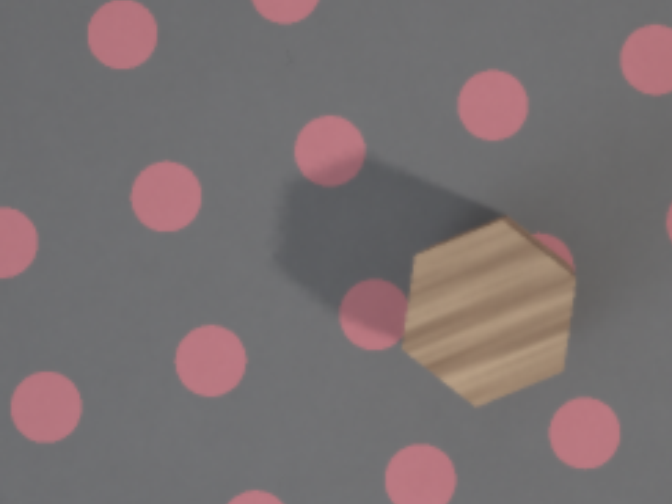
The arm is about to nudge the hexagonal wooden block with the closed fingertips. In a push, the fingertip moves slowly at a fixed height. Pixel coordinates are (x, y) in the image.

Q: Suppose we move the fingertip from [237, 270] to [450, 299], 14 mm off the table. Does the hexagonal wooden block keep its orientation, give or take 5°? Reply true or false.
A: true
